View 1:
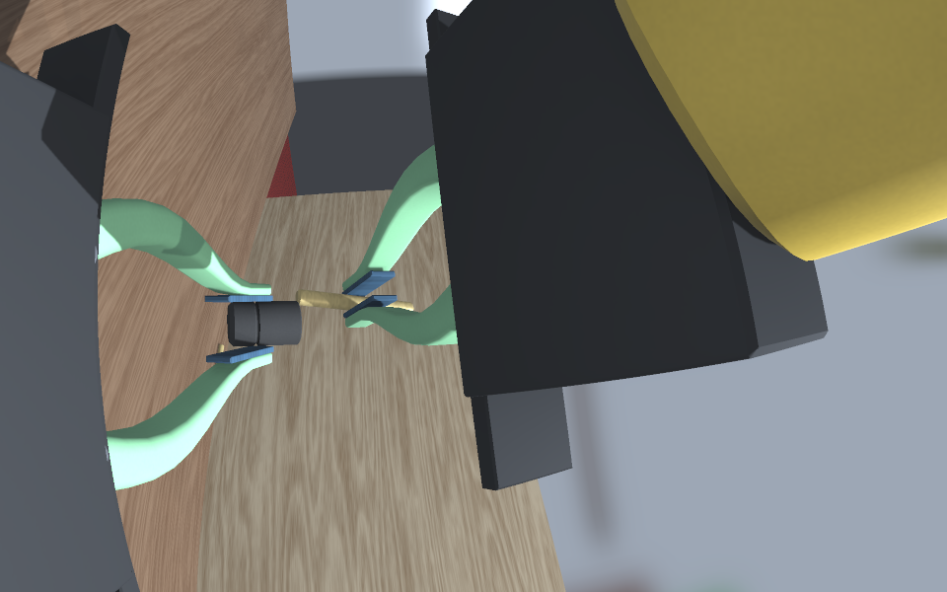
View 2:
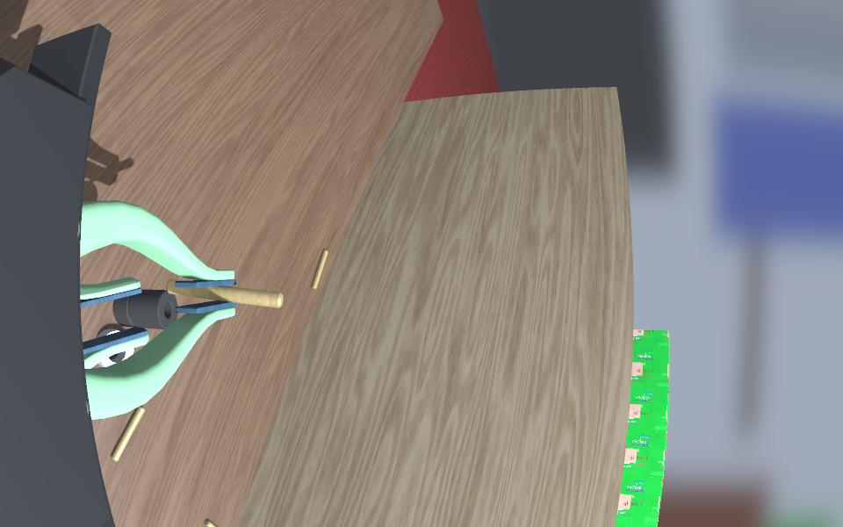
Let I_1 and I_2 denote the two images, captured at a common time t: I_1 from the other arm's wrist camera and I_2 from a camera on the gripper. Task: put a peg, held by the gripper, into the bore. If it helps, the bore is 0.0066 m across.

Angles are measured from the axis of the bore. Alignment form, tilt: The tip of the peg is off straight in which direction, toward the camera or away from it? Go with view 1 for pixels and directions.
The tip is off straight by 3° toward the camera.

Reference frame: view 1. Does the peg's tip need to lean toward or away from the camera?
It needs to lean away from the camera.

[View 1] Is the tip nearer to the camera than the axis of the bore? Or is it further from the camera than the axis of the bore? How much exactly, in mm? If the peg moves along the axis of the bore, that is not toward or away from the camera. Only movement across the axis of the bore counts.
2.0 mm further

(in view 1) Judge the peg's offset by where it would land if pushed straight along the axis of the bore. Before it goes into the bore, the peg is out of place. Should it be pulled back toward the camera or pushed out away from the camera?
Pulled back

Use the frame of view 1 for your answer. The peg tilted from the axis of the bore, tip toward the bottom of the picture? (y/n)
No

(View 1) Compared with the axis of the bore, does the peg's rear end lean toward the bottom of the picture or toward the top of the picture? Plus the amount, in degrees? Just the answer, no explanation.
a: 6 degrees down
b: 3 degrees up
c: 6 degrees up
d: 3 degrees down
a

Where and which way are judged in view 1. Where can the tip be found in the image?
[296, 296]

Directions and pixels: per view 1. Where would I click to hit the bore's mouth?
[297, 322]

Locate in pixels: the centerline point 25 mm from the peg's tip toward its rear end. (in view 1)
[355, 303]

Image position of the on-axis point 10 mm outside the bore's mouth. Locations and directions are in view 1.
[322, 322]

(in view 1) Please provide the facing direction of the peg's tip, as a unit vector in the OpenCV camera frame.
[-0.80, -0.11, -0.59]

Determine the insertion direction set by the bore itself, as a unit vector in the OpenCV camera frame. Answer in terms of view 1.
[-0.83, 0.00, -0.55]

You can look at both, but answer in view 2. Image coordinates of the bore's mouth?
[168, 310]

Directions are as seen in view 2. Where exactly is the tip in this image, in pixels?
[169, 286]

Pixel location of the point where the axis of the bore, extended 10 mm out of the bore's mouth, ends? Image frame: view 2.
[188, 310]

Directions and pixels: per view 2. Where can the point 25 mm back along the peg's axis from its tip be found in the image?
[221, 293]

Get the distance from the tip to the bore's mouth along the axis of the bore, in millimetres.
0.4

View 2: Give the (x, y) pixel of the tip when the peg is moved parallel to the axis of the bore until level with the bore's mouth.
[168, 286]

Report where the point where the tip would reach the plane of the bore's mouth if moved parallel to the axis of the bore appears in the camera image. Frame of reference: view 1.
[295, 296]

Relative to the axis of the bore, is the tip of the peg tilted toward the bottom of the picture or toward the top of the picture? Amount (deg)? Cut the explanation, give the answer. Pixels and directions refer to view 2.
5 degrees up

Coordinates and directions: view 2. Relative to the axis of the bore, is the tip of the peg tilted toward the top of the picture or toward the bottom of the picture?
Up
